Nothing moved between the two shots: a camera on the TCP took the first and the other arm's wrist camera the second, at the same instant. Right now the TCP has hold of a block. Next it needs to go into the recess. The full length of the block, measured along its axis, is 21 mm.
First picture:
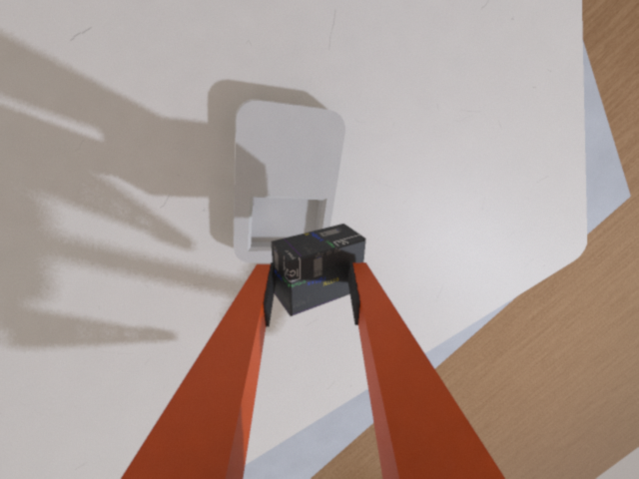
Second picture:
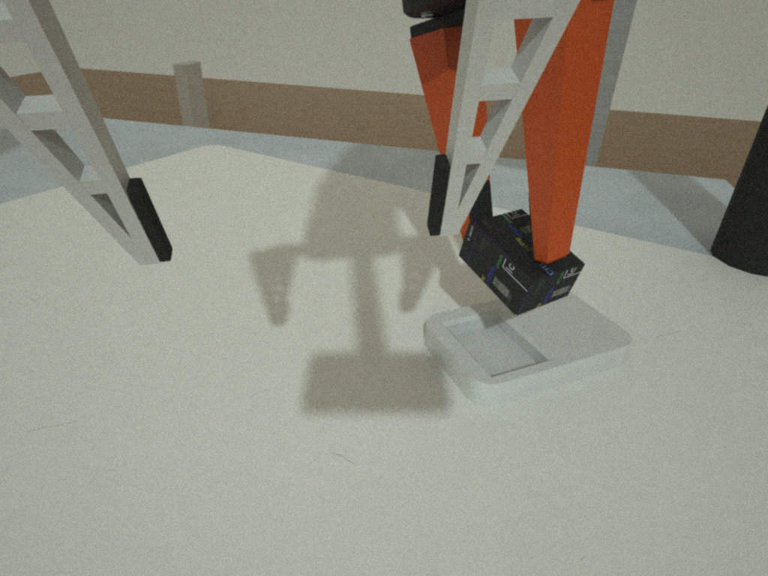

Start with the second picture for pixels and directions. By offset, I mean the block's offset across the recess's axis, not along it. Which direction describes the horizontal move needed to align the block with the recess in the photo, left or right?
Left
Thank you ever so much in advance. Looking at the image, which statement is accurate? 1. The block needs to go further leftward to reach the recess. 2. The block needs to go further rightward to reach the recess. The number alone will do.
1
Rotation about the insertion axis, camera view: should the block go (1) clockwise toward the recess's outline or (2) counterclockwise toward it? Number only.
1
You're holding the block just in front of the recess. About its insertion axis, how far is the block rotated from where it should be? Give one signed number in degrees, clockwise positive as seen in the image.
-8°
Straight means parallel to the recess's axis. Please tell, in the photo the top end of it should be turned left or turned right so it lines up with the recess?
left
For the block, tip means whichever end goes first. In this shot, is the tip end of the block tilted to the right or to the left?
It's tilted to the left.
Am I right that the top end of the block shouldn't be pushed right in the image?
Yes
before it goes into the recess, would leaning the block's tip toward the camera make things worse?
no
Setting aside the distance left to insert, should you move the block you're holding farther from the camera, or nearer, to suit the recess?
Farther
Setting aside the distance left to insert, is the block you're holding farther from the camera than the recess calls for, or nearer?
Nearer
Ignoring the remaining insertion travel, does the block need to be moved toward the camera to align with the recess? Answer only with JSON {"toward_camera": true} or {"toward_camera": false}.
{"toward_camera": false}
